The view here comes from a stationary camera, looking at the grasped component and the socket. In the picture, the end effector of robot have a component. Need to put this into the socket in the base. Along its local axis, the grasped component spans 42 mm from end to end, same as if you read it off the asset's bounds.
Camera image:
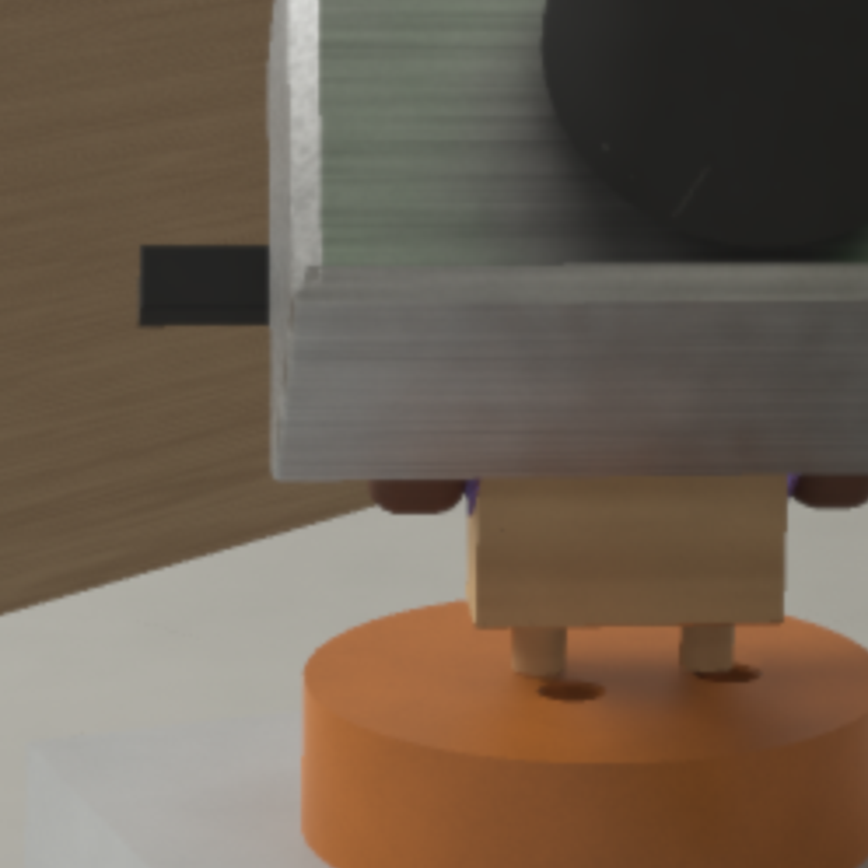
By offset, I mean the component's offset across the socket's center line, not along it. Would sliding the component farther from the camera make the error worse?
Yes
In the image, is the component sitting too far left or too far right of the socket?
Left
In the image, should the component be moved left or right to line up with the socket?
Right
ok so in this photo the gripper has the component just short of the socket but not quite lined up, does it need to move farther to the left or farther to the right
farther to the right
